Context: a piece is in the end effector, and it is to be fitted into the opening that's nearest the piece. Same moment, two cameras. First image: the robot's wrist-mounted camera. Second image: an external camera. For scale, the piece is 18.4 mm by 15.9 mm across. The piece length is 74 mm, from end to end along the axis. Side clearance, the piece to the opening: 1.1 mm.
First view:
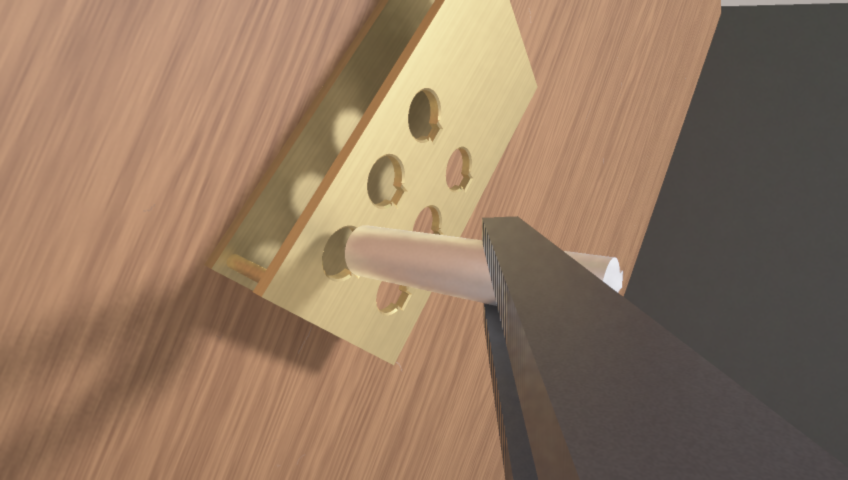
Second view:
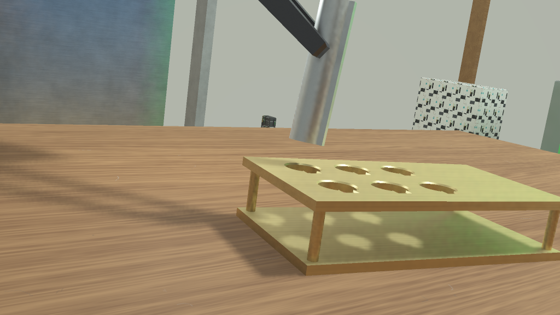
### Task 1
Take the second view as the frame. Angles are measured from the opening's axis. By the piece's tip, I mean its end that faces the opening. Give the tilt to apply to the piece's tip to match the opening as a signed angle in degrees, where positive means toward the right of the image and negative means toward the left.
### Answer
+5°
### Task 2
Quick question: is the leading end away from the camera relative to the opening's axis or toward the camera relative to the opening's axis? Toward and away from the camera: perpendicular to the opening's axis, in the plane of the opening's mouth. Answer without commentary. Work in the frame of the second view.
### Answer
away
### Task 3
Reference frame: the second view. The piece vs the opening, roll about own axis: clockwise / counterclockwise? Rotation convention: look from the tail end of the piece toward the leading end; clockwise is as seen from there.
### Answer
counterclockwise
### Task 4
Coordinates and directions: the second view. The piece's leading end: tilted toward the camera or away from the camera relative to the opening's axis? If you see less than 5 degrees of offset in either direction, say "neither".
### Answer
toward
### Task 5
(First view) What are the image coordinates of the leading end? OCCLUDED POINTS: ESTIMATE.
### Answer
[363, 250]
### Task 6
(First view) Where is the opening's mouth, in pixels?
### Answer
[344, 253]
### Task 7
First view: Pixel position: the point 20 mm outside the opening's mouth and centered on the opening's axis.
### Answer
[388, 271]
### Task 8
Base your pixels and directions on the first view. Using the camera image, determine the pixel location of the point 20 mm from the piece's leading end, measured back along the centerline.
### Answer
[414, 259]
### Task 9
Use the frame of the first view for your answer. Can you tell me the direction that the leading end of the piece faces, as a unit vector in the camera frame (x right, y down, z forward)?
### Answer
[-0.81, -0.11, 0.58]
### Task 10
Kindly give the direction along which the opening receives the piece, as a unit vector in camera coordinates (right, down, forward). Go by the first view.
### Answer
[-0.78, -0.25, 0.57]
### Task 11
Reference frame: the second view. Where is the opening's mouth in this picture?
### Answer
[303, 167]
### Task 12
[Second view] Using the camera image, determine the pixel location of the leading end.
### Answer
[304, 141]
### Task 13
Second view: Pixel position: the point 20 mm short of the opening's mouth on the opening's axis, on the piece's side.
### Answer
[308, 128]
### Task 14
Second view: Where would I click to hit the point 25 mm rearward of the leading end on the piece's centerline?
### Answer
[314, 93]
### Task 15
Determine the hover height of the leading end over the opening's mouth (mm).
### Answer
12.2 mm
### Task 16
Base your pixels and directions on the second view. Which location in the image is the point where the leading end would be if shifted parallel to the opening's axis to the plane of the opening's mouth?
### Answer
[300, 164]
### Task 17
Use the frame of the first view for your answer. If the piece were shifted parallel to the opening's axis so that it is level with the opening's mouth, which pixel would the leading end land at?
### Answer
[336, 240]
